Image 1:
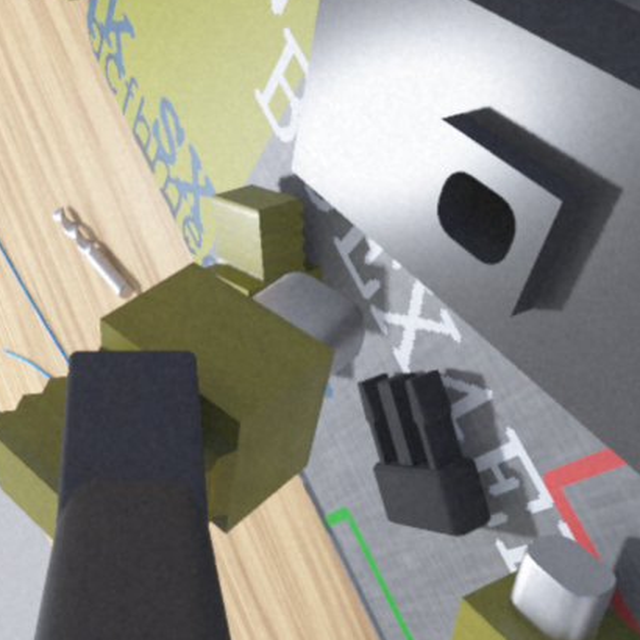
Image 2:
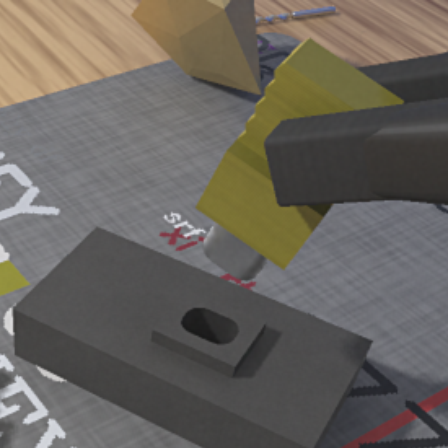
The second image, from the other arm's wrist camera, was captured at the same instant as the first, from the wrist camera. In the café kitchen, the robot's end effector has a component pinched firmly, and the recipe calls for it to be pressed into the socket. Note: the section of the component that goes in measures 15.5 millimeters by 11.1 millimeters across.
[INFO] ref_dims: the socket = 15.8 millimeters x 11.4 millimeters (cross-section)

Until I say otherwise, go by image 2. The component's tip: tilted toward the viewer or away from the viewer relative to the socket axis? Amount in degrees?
away, 6 degrees
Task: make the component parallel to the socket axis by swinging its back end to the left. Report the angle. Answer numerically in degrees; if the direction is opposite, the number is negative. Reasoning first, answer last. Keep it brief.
Tip at (231, 256)
50 mm back along its center line: (342, 87)
If it were straight, that would be at (276, 53)
The difference has a component of 71.5 px to the right
At about 5.29 px/mm, that's 71.5 / 5.29 = 13.5 mm
Its back end leans asin(13.5 / 50) = 16° that way, so its tip points to the left
So: 16
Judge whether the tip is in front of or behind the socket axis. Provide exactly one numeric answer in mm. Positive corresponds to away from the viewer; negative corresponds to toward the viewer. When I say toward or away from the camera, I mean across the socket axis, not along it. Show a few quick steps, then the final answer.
Image 2: tip at (231, 256), socket at (210, 325)
Image 1: tip at (322, 314), socket at (474, 218)
Let g be the gap along the axis, d the offset away from image 2's camera, and s the offset to the right in image 2
s ≈ 1.7 mm
In image 2 it looks 17.2 mm out along the axis: 0.73 g + 0.68 d = 17.2
In image 1 it looks 22.8 mm out along the axis: 0.74 g - 0.31 d - 0.6 s = 22.8
Solving: g = 29.5 mm, d = -6.4 mm
So: -6.4
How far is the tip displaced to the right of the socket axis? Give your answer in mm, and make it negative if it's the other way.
1.7
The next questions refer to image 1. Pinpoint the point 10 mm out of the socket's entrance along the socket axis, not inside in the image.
(422, 234)
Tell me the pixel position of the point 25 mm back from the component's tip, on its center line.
(203, 400)
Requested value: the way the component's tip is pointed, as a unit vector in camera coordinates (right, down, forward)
[0.74, -0.51, 0.45]
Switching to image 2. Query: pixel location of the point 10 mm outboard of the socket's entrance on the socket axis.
(215, 298)
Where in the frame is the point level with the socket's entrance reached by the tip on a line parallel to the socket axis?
(212, 342)
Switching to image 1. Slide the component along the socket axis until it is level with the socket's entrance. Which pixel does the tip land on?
(479, 260)
